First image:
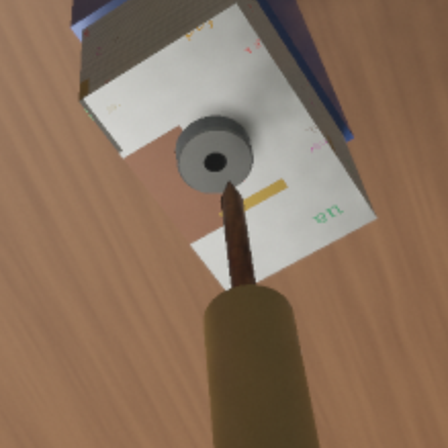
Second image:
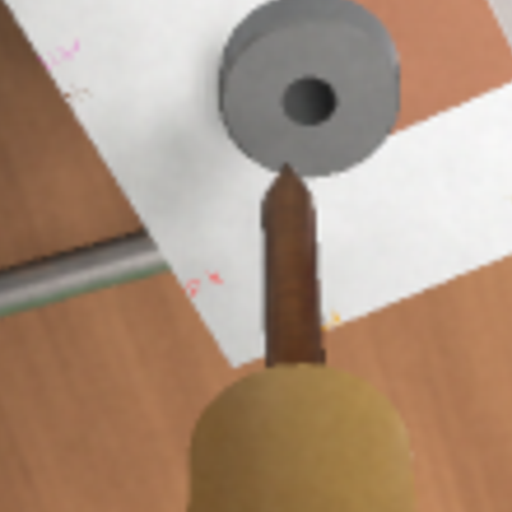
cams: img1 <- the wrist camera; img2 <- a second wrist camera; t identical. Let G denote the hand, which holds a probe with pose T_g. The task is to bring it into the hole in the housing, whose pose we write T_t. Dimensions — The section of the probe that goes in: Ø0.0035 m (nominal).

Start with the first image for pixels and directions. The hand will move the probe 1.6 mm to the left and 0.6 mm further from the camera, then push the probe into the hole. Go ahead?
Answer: Yes. It's already straight, so go ahead.
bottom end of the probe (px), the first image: [229, 182]
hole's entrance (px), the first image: [215, 162]
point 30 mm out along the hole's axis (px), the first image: [234, 266]
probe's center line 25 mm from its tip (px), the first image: [242, 278]
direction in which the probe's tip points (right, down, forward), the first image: [0.02, -0.55, 0.83]
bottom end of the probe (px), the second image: [286, 166]
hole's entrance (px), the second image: [309, 101]
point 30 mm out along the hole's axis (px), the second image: [310, 336]
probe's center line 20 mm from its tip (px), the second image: [293, 321]
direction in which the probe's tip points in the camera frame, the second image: [0.05, -0.52, 0.85]
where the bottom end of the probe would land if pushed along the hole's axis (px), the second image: [287, 111]
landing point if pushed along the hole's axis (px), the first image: [224, 157]
